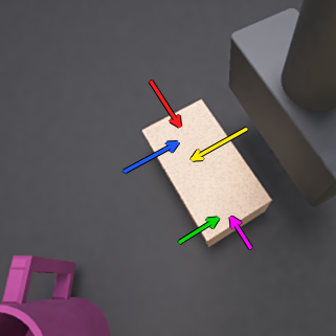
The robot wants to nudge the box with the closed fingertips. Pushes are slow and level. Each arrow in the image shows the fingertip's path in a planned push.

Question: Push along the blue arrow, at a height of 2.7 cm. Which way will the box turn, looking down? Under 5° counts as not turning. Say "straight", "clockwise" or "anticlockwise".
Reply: clockwise
